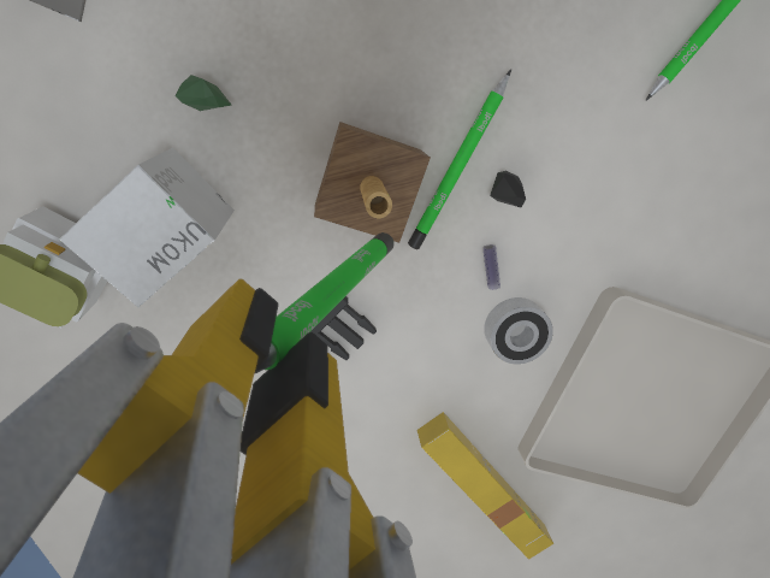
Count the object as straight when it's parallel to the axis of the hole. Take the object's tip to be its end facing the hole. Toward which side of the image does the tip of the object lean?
Right

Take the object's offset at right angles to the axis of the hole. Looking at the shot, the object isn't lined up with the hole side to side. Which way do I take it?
Right

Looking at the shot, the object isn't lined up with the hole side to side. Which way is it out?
Left

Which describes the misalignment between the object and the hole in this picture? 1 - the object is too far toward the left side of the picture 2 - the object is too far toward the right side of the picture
1

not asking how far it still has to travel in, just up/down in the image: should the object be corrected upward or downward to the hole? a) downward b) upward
b

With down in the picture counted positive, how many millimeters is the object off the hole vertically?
3 mm

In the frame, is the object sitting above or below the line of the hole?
Below

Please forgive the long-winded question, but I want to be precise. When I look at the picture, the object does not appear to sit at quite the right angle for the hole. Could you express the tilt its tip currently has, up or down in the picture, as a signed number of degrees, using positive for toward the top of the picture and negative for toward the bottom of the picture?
-2.8°

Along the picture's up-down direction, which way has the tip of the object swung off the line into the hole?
Downward
